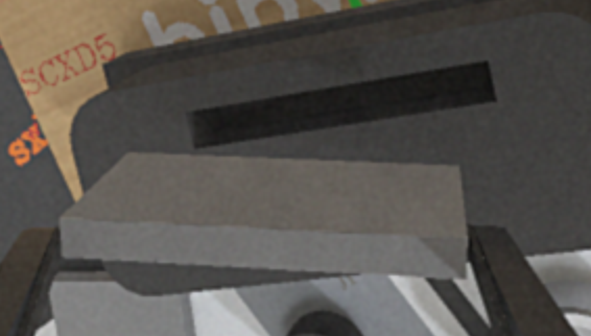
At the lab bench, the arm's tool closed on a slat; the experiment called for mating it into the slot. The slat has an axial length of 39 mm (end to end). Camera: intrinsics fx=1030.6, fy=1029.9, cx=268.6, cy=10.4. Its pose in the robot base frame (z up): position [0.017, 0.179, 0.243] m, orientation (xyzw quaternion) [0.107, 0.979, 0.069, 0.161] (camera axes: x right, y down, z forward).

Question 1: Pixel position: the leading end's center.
[289, 175]
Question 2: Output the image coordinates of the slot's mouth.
[333, 107]
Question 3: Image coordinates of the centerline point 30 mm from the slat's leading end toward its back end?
[266, 228]
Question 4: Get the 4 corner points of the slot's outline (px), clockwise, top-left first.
[185, 112], [488, 60], [497, 101], [194, 149]
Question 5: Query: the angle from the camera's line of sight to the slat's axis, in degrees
18°
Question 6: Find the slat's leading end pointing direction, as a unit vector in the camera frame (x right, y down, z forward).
[0.15, -0.13, 0.98]
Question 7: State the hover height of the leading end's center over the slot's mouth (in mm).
17.9 mm
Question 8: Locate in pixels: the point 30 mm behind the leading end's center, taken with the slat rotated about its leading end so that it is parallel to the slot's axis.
[238, 233]
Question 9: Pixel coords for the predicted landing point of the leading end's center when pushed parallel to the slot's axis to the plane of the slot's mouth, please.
[314, 147]
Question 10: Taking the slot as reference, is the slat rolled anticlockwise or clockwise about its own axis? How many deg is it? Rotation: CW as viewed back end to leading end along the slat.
clockwise, 13°
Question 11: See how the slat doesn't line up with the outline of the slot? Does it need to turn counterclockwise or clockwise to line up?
counterclockwise
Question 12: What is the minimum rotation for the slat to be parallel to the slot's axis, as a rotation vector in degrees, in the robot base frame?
[0, 9, 0]
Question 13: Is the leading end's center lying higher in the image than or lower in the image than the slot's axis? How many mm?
lower, 9.2 mm
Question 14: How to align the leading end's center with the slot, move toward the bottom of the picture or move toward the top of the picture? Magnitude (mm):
up, 9.2 mm
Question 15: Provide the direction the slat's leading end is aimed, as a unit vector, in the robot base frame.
[0.16, 0.01, -0.99]
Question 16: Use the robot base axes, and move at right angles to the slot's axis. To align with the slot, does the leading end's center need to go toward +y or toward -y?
-y
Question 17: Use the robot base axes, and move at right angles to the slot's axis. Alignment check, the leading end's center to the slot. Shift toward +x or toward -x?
-x
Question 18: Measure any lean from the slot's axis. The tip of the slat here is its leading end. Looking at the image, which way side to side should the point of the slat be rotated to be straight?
Right
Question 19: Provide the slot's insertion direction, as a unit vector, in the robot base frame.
[0.00, 0.00, -1.00]
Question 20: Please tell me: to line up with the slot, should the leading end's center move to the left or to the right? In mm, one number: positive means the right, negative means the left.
4.1
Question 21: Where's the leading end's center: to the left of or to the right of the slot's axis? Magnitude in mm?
left, 4.1 mm
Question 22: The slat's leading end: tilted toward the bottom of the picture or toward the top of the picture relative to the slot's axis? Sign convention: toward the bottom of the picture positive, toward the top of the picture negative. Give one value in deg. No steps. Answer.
3
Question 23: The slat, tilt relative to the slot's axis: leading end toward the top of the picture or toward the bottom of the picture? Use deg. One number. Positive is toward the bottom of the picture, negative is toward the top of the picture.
3
